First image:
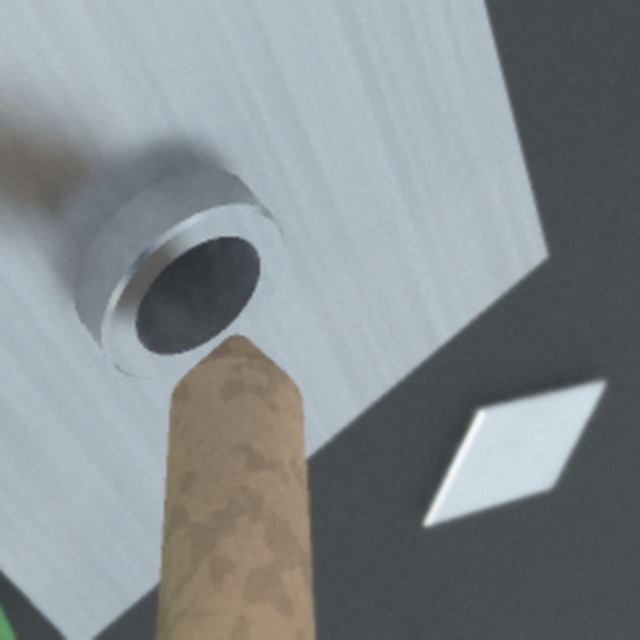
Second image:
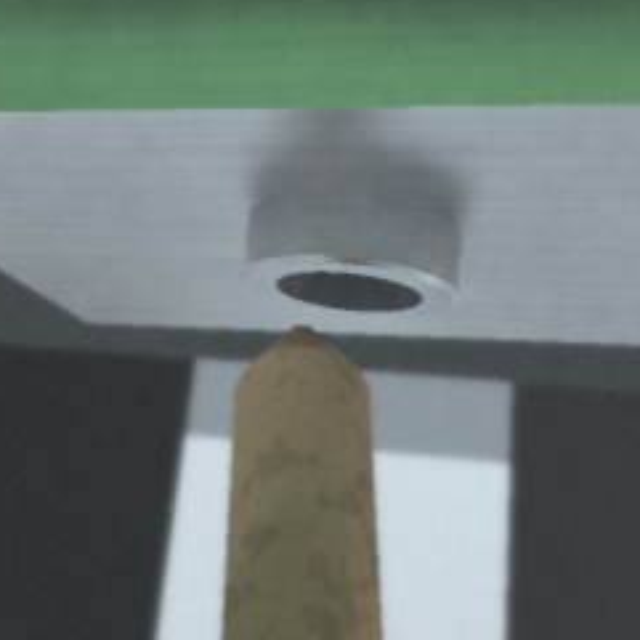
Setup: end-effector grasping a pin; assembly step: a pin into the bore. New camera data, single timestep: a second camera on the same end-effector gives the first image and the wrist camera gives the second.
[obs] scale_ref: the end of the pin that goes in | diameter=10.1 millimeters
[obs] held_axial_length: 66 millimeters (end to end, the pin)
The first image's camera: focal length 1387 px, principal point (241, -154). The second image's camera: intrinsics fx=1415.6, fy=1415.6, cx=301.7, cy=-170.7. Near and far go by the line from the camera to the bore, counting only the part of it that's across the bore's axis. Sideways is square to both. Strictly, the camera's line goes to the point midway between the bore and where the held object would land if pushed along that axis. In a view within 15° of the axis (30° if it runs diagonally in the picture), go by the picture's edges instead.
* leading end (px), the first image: (236, 345)
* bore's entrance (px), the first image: (199, 296)
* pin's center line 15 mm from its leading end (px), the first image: (236, 508)
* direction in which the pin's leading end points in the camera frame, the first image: [0.00, -0.44, 0.90]
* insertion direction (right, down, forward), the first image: [-0.54, -0.43, 0.73]
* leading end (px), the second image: (302, 335)
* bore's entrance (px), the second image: (348, 292)
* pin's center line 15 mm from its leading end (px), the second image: (302, 501)
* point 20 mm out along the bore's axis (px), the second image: (323, 578)
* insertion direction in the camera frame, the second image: [0.11, -0.84, 0.53]
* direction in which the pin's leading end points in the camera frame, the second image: [0.00, -0.44, 0.90]
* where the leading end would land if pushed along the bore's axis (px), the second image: (306, 292)
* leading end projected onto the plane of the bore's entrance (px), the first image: (214, 317)
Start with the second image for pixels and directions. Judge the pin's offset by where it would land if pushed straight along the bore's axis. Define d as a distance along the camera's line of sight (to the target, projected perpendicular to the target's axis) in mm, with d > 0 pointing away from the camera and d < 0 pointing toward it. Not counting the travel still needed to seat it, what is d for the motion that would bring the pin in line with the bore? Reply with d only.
-1.3
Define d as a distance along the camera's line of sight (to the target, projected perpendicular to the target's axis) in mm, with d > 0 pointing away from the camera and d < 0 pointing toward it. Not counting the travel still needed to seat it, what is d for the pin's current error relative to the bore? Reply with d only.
1.3
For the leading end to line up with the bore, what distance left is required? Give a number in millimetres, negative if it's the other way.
-3.3
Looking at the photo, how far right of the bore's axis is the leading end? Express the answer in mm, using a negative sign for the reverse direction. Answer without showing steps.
-3.3
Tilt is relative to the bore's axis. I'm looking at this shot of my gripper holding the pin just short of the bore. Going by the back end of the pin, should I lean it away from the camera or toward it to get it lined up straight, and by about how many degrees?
Away from the camera, 32°
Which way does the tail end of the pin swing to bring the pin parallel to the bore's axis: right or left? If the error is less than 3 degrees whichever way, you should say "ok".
left
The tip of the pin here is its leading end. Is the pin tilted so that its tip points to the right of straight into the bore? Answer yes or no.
no
